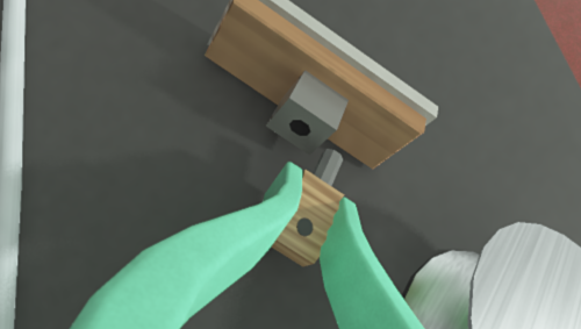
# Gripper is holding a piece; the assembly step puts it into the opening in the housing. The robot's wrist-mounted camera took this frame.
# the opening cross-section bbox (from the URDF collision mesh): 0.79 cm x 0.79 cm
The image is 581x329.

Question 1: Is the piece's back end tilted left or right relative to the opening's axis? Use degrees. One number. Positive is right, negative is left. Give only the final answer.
-2
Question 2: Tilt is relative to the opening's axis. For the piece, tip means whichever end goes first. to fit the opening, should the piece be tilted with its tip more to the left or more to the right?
left
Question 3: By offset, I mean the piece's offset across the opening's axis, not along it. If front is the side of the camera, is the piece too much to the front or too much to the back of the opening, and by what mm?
Too much to the back, 2.2 mm.
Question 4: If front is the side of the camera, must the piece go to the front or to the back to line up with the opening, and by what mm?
To the front, 2.2 mm.
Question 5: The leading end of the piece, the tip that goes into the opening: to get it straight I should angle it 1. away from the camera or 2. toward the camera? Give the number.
1
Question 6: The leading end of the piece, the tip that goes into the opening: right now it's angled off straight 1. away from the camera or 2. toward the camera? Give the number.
2
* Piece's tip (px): (333, 155)
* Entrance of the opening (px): (299, 127)
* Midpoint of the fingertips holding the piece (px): (310, 198)
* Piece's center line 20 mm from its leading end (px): (310, 205)
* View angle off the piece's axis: 61°
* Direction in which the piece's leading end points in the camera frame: [0.39, -0.68, 0.62]
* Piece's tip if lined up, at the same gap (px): (296, 134)
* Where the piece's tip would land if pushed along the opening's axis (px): (335, 148)
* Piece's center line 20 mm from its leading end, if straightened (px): (315, 202)
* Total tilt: 10°
